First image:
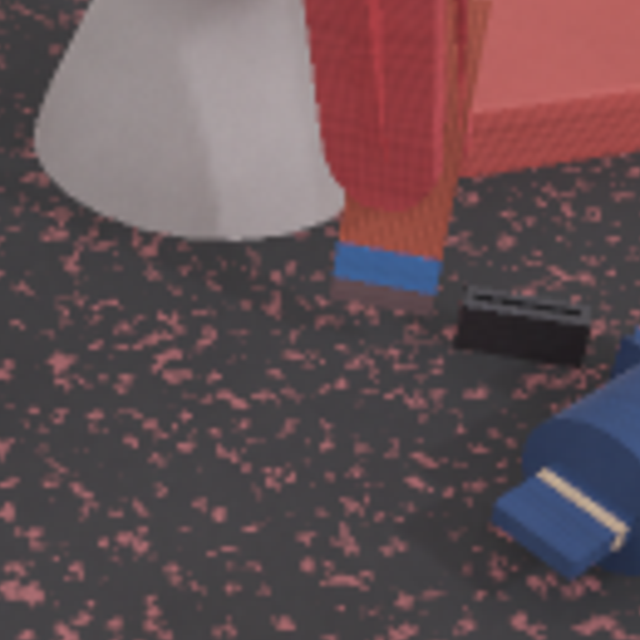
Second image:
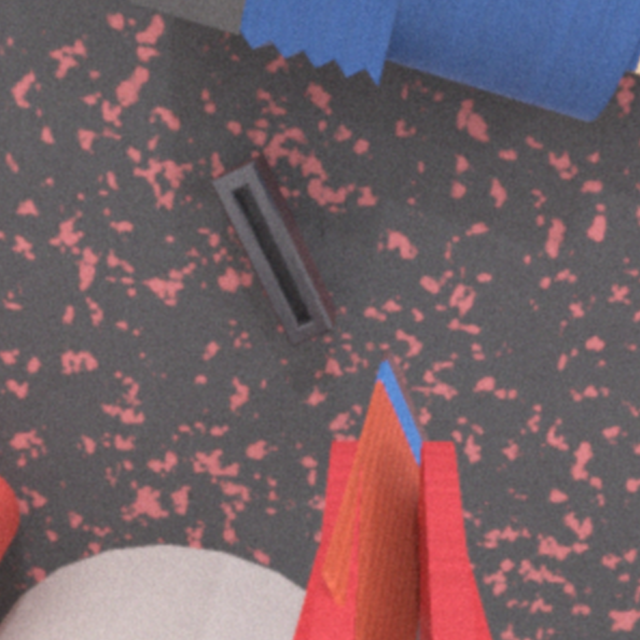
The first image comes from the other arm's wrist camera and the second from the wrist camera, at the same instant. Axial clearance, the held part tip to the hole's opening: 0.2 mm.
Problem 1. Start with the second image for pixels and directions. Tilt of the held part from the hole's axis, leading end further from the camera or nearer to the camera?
Nearer

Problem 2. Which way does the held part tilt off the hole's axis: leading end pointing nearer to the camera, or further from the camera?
Nearer

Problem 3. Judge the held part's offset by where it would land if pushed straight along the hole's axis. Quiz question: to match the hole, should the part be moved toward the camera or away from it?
Toward it

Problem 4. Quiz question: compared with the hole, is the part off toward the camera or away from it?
Away from it

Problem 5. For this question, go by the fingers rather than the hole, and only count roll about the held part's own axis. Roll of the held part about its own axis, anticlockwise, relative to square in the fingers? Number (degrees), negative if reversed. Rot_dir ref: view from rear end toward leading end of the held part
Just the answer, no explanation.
23

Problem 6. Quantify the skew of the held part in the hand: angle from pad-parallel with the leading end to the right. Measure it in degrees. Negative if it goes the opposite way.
5

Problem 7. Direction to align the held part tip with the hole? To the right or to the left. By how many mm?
19.0 mm left

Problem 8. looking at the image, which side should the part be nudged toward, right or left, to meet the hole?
left

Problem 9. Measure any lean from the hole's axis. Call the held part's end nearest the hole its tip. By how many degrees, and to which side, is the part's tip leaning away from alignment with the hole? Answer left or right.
5 degrees, right

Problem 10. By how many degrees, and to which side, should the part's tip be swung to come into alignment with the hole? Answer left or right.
5 degrees, left
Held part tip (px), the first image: [380, 306]
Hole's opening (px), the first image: [528, 303]
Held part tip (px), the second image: [412, 408]
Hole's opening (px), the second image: [273, 259]
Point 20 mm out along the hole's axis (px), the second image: [251, 303]
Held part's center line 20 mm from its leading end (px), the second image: [398, 480]
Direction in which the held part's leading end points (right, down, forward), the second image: [0.10, -0.48, 0.87]
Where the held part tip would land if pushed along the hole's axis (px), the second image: [411, 408]
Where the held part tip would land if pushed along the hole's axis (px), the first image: [380, 307]
